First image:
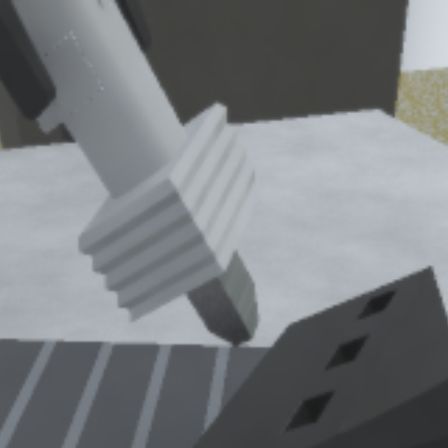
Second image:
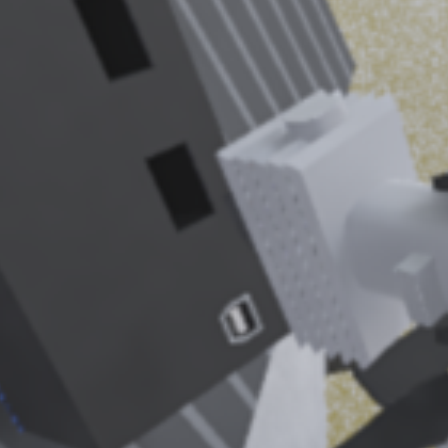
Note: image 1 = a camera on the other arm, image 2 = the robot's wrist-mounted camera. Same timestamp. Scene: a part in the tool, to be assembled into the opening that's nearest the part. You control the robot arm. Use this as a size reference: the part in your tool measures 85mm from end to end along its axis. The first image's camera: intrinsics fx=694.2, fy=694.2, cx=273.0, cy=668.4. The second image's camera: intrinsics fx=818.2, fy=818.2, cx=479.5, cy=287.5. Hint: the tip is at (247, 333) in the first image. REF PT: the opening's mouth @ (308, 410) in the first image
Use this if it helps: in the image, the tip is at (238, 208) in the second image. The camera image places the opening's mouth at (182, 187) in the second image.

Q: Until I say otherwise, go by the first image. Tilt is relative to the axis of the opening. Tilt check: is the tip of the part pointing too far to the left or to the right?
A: right

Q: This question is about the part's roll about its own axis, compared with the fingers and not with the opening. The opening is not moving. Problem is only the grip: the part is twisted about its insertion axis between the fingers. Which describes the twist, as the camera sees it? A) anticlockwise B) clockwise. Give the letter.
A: A

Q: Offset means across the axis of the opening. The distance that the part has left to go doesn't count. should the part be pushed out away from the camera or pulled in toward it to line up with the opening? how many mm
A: pushed out away from the camera, 1.2 mm

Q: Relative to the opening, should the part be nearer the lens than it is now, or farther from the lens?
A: Farther

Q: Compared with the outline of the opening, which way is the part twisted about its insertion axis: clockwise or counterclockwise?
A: It's twisted counterclockwise.

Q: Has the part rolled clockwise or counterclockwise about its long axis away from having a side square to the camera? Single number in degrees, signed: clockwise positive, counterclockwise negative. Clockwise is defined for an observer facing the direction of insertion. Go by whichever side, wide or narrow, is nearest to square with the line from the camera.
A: 26

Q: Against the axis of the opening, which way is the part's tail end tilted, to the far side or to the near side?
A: near side

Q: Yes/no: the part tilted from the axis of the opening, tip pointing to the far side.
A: yes
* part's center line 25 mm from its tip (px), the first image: (192, 239)
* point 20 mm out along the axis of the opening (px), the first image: (276, 342)
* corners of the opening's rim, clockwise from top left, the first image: (302, 400), (335, 389), (315, 421), (281, 432)
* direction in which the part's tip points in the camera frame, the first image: [0.50, 0.56, 0.66]
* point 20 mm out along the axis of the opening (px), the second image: (232, 183)
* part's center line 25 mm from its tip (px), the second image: (321, 224)
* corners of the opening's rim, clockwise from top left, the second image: (145, 159), (186, 142), (216, 212), (178, 232)
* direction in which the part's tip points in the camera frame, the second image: [-0.80, -0.18, 0.57]
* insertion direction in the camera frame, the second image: [-0.77, -0.04, 0.63]
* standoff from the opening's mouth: 25.6 mm
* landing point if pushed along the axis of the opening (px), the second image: (173, 211)
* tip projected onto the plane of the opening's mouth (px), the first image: (290, 422)

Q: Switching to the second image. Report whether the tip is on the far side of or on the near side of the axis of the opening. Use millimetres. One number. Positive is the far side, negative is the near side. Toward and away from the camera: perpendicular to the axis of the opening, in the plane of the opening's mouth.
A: -2.7

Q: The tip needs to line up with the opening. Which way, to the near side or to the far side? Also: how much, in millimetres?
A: 2.7 mm to the far side
